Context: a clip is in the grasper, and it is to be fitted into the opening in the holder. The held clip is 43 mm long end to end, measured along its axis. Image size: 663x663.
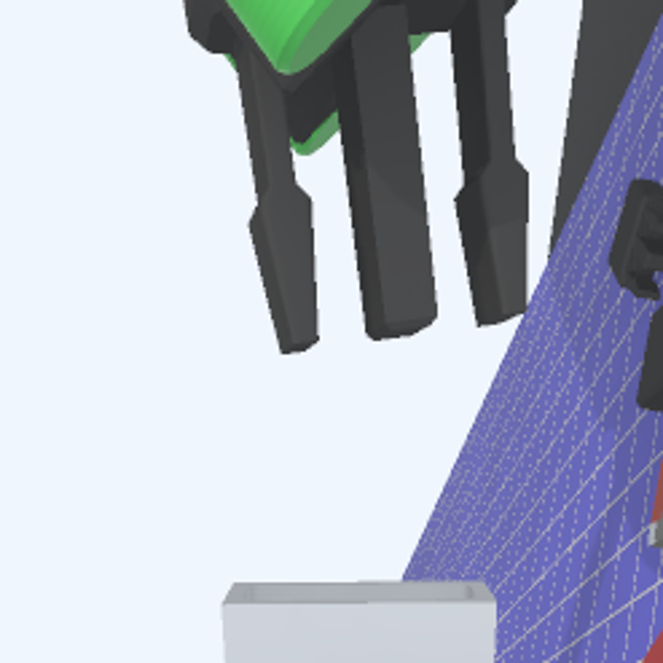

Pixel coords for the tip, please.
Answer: (401, 333)

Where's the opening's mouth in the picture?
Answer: (358, 592)

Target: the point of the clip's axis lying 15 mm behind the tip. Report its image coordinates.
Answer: (374, 97)

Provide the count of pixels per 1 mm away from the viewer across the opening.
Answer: 2.1

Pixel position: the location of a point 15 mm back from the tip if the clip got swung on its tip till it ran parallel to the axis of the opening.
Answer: (403, 90)

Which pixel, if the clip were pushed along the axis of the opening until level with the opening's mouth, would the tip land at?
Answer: (399, 603)

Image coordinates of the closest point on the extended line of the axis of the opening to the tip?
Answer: (356, 336)

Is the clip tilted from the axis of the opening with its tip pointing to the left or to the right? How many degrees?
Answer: Right, 8 degrees

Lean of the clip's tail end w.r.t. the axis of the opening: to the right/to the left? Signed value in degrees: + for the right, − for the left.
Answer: -8

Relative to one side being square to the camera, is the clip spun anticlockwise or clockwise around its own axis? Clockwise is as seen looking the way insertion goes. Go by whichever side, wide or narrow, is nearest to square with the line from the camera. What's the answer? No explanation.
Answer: Anticlockwise

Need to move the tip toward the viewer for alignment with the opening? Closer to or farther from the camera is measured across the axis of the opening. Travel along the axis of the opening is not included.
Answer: No

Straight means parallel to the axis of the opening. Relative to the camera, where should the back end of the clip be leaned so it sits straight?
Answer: Toward the camera

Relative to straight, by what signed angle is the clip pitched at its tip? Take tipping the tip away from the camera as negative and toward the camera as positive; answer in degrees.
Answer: +4°

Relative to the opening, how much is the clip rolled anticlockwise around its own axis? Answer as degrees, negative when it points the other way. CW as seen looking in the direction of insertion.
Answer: 12

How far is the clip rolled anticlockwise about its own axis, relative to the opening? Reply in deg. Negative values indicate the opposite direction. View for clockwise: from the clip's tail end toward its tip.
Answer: 12
